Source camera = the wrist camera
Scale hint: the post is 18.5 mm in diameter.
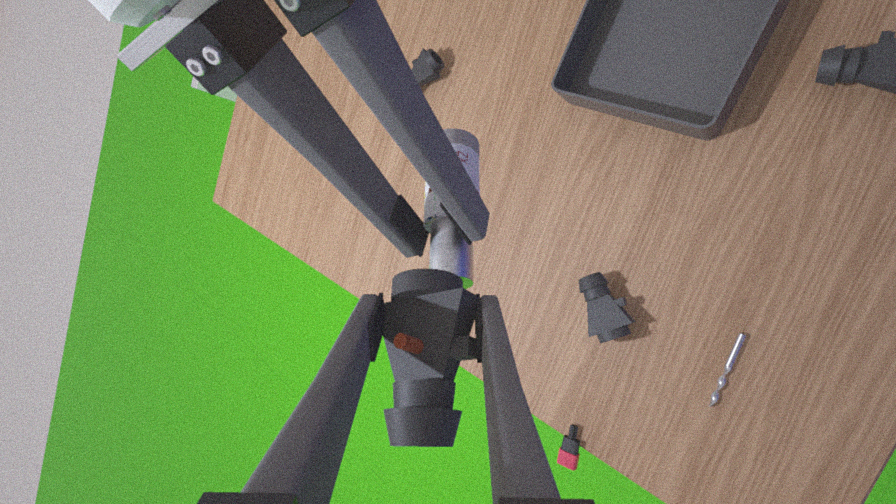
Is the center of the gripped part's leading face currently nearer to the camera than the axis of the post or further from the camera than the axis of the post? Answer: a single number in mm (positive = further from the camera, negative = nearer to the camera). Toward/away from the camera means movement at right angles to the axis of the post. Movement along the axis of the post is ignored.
-5.5
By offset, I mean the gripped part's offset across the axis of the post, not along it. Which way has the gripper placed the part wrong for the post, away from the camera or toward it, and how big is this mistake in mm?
Toward the camera, 5.5 mm.
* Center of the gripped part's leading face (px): x=427, y=281
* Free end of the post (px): x=451, y=283
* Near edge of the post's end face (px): x=451, y=275
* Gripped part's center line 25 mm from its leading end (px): x=425, y=344
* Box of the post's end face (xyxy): [428, 275, 473, 290]
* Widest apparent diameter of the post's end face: 45 px
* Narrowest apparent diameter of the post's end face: 15 px
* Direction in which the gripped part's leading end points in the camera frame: [0.02, -0.91, 0.41]
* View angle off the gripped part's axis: 70°
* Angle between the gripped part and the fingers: 44°
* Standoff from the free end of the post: 1.4 mm
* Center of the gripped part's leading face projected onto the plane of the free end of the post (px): x=427, y=278
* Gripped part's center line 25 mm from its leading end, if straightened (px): x=425, y=344
